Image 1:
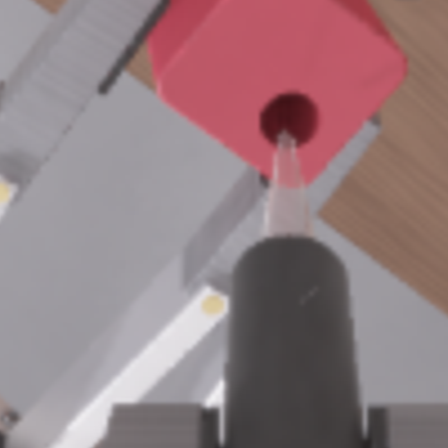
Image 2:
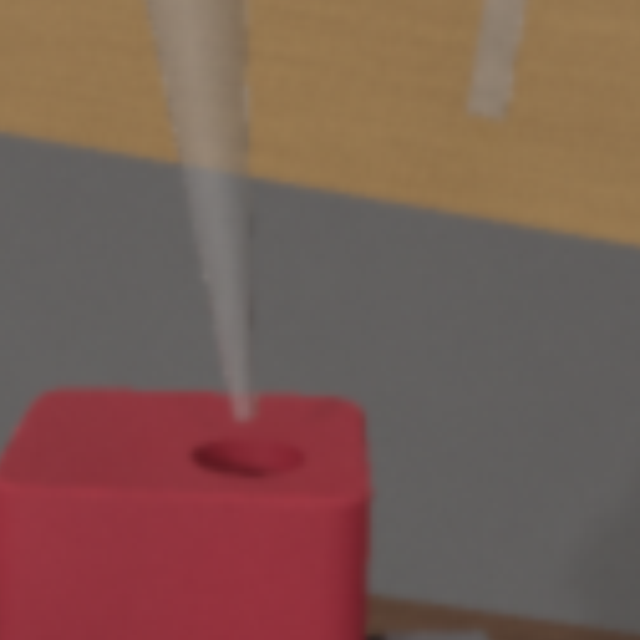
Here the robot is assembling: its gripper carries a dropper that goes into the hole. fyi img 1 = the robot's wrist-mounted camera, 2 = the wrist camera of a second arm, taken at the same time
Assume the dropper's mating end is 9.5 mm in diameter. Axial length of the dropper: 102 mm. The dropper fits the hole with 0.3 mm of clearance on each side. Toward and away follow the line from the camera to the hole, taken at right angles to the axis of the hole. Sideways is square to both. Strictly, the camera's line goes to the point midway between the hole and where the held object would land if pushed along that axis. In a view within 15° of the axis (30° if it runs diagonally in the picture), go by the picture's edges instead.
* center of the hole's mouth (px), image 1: (289, 120)
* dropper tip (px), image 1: (286, 138)
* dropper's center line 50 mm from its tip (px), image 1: (289, 297)
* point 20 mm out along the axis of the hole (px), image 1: (312, 173)
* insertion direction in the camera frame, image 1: [-0.12, -0.43, 0.89]
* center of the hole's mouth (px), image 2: (247, 457)
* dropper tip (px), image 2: (244, 416)
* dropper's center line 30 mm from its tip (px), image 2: (204, 67)
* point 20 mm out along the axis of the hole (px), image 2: (252, 231)
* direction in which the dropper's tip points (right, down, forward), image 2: [0.13, 0.93, 0.34]
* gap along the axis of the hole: 4.3 mm
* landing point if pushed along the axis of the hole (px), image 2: (243, 463)
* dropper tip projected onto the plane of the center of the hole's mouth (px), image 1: (281, 127)
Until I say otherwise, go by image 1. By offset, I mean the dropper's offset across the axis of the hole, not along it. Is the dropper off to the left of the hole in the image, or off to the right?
It's off to the left.
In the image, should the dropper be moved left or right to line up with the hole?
Right
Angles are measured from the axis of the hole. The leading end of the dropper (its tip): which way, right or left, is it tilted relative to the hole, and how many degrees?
Right, 8°
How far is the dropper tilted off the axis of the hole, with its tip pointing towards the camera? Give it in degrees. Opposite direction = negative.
-3
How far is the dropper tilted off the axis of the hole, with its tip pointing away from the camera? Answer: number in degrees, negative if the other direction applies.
3
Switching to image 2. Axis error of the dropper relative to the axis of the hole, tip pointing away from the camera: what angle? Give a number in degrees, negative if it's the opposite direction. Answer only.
5
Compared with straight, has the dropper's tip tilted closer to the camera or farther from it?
Farther from the camera.
